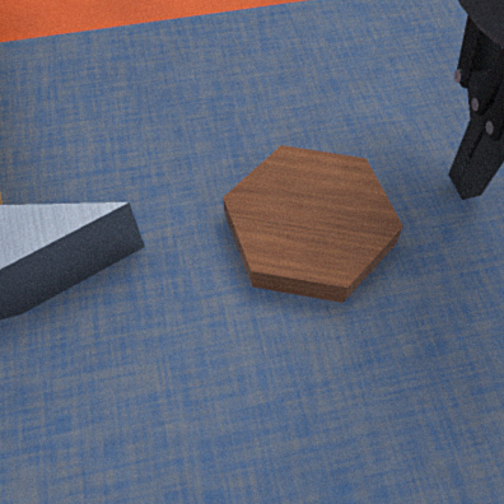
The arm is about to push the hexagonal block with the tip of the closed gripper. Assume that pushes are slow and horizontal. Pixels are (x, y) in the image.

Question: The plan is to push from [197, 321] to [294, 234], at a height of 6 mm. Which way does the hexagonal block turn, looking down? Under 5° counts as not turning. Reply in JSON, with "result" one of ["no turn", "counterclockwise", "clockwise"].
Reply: {"result": "no turn"}
